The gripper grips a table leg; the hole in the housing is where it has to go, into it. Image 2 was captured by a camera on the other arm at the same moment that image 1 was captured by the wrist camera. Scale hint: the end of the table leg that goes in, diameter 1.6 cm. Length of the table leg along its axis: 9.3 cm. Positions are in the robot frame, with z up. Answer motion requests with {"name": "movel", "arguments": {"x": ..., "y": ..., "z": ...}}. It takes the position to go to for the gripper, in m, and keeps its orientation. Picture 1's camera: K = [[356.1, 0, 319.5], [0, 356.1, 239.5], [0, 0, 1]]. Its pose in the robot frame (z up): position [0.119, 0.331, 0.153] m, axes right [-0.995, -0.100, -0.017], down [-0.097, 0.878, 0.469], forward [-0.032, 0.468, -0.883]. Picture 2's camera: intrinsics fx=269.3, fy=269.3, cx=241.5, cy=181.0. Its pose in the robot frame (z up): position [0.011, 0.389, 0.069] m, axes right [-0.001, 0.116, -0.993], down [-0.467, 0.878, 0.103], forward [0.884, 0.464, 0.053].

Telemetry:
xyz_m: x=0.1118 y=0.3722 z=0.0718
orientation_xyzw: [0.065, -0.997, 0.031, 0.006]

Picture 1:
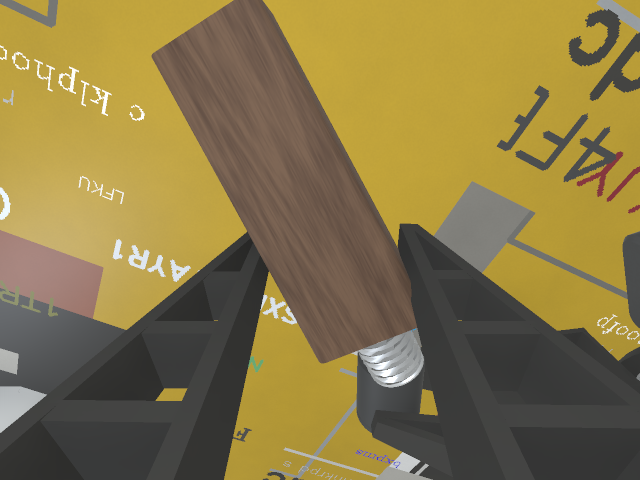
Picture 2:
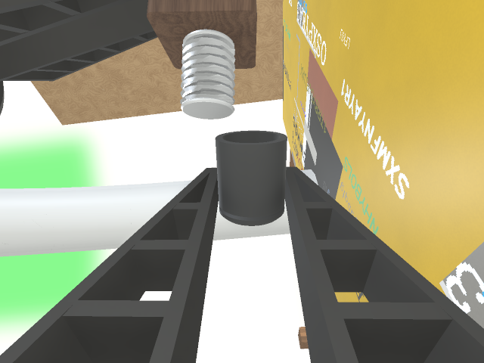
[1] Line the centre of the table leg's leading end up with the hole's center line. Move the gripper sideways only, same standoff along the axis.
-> {"name": "movel", "arguments": {"x": 0.1112, "y": 0.3733, "z": 0.0593}}
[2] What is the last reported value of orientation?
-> [0.065, -0.997, 0.031, 0.006]
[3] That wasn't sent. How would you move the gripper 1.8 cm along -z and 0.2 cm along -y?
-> {"name": "movel", "arguments": {"x": 0.1118, "y": 0.3702, "z": 0.0538}}
